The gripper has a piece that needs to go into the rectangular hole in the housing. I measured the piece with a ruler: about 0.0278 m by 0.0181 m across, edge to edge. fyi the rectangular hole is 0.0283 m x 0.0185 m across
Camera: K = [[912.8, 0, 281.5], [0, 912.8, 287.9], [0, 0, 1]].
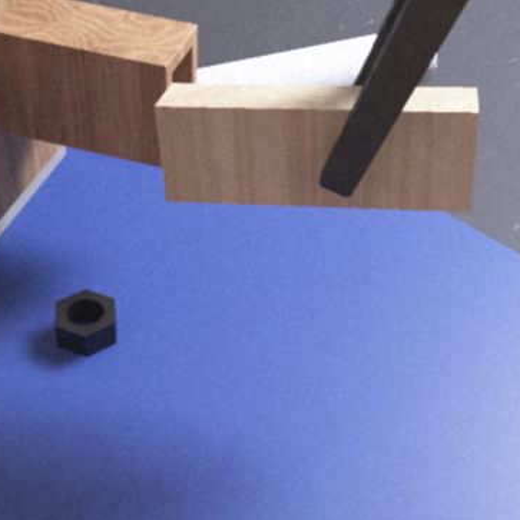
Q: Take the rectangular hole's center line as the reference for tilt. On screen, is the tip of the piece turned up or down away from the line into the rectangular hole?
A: down
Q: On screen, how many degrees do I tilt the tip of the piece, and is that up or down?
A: 10°, up
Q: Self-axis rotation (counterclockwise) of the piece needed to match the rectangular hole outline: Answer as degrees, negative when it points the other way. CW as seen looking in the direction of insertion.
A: 11
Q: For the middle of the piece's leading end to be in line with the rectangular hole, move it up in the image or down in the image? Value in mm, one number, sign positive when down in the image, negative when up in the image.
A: -13.7
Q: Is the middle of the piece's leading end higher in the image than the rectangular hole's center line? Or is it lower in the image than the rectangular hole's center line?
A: Lower
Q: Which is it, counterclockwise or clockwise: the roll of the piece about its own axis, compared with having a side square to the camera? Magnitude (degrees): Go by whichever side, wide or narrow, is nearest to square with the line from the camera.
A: Counterclockwise, 23°
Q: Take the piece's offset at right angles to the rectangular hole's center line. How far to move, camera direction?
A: 41.6 mm away from the camera.
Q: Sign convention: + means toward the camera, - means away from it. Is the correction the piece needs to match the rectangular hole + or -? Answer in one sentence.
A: The correction is -.
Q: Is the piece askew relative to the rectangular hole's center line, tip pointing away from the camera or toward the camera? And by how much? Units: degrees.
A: Toward, 2°
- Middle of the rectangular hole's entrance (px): (183, 98)
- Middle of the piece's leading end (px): (168, 142)
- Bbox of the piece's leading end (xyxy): [154, 83, 181, 202]
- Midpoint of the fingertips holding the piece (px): (336, 169)
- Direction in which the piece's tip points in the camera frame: [-0.99, -0.05, 0.15]
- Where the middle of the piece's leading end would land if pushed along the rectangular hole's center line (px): (130, 134)
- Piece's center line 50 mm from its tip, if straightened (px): (343, 180)
